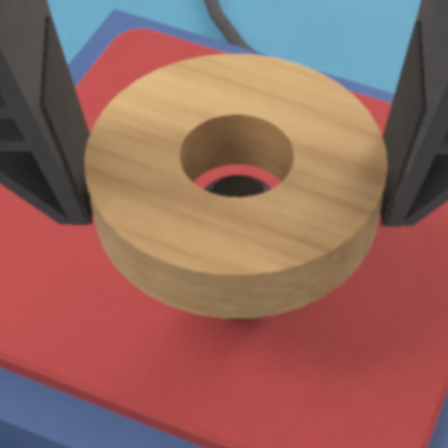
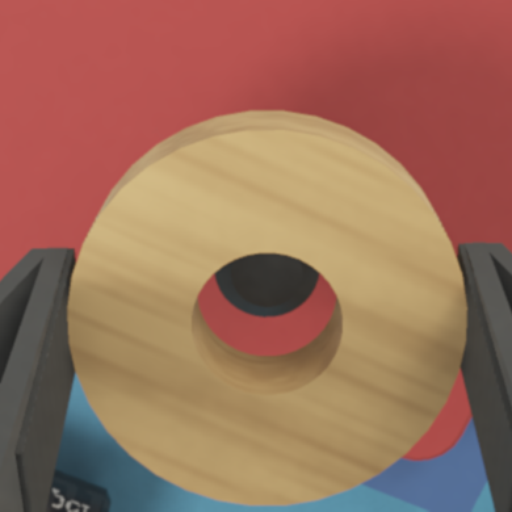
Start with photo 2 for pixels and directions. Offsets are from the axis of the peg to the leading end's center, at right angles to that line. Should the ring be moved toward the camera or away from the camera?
toward the camera
